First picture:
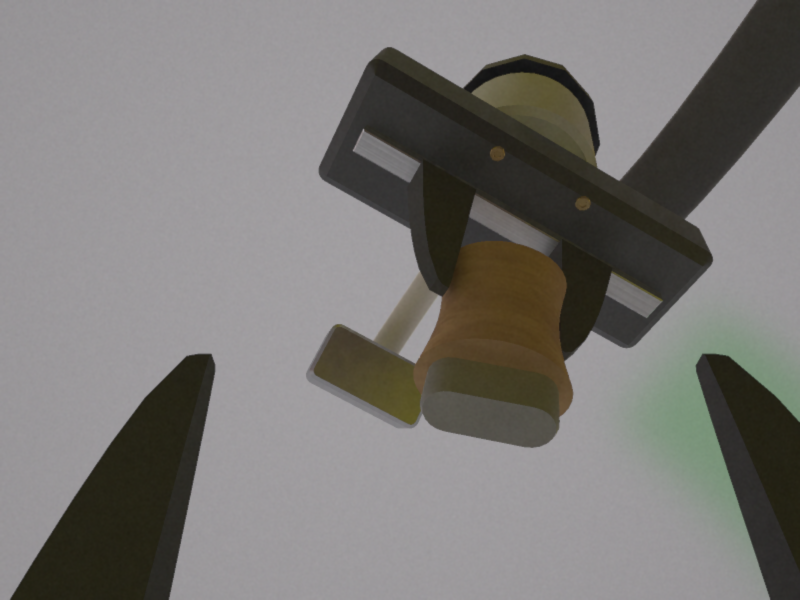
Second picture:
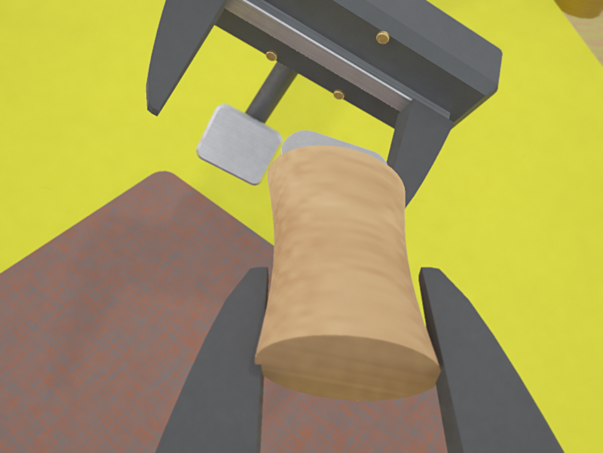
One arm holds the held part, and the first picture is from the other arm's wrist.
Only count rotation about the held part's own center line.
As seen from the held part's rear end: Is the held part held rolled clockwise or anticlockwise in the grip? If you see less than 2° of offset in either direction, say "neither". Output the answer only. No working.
clockwise

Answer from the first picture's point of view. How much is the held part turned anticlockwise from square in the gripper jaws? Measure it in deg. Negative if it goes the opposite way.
22

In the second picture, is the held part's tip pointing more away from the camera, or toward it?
away

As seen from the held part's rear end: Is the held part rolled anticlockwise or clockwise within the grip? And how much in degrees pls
22° clockwise
